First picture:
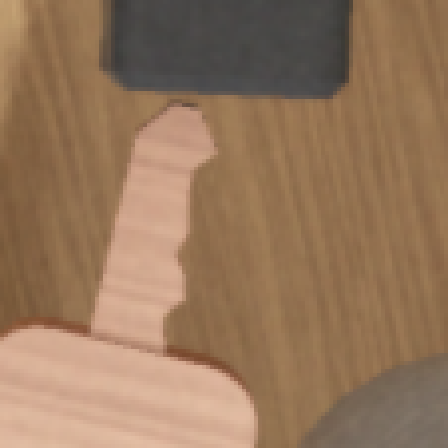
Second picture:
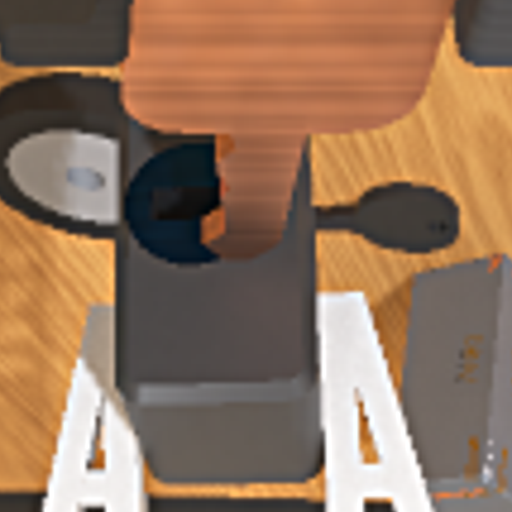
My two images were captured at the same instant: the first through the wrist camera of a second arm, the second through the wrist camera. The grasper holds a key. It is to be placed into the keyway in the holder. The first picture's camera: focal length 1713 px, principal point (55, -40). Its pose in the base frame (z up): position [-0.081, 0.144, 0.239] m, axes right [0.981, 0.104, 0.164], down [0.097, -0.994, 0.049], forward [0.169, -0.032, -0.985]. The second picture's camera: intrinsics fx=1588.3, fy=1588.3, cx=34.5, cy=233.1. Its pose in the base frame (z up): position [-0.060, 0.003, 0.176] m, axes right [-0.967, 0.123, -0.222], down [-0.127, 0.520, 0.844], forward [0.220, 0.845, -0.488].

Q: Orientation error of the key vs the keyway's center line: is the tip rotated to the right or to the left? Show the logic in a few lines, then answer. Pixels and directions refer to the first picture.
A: Tip at (186, 104)
20 mm back along its center line: (131, 337)
If it were straight, that would be at (176, 349)
The difference has a component of 45.9 px to the left
At about 12.13 px/mm, that's 45.9 / 12.13 = 3.8 mm
Its rear end leans asin(3.8 / 20) = 11° that way, so its tip points to the right
=> right
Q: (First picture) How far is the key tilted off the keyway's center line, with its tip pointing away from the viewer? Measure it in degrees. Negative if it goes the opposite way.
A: -5
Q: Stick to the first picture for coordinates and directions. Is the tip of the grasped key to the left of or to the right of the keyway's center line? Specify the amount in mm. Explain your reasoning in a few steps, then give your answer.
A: Tip at (186, 104), keyway at (229, 91)
Gap along the axis ≈ 1.2 mm
Pushed straight in, it lands at (187, 90)
Its miss has a component of 42.2 px to the left
Scale that way ≈ 11.92 px/mm
Offset = 42.2 / 11.92 = 3.5 mm
=> left, 3.5 mm
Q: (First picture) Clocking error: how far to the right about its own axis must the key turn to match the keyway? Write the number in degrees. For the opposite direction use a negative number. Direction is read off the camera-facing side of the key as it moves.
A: 2
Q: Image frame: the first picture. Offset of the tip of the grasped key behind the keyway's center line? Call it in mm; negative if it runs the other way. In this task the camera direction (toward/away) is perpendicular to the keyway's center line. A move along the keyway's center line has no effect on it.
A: -5.9
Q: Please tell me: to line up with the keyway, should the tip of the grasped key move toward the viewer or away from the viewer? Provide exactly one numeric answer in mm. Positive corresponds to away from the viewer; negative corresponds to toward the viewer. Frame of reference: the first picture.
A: 5.9
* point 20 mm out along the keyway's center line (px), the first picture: (220, 326)
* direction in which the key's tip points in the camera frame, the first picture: [0.22, -0.97, -0.06]
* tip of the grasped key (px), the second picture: (236, 248)
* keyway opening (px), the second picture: (192, 203)
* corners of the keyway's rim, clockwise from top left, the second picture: (151, 189), (233, 184), (234, 217), (151, 221)
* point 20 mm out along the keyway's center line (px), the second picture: (168, 91)
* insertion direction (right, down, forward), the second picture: [0.19, 0.44, 0.88]
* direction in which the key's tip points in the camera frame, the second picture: [0.00, 0.54, 0.84]
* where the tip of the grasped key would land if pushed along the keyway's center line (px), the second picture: (237, 254)
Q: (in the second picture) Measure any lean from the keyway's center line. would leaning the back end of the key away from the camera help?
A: no
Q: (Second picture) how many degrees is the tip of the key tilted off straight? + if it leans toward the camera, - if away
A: +5°
